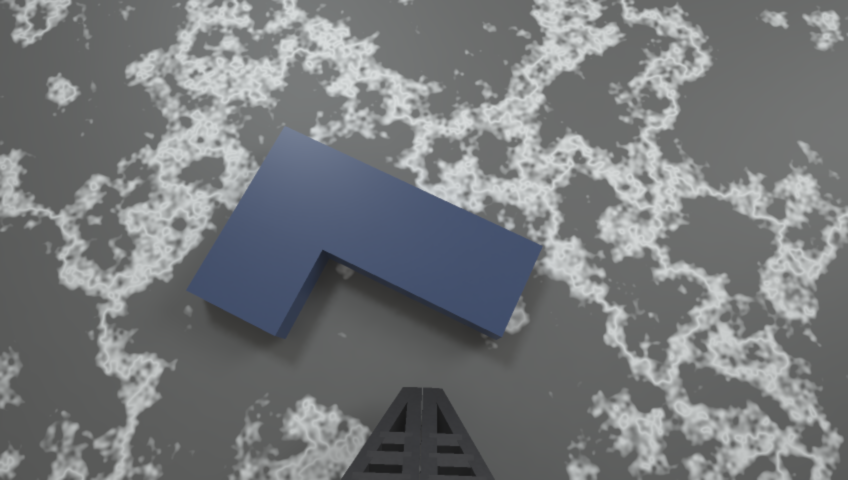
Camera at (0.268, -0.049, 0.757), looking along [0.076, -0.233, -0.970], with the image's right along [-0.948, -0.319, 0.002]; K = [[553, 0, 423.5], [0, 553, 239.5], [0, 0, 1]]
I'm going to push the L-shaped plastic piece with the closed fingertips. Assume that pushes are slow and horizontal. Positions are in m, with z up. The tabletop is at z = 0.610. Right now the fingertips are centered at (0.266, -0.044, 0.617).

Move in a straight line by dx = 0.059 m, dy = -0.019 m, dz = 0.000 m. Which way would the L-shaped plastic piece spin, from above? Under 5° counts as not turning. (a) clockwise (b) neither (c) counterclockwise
a

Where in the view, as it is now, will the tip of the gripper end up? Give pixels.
(230, 256)

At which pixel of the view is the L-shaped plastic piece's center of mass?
(358, 241)

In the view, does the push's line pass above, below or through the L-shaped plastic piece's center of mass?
Below it
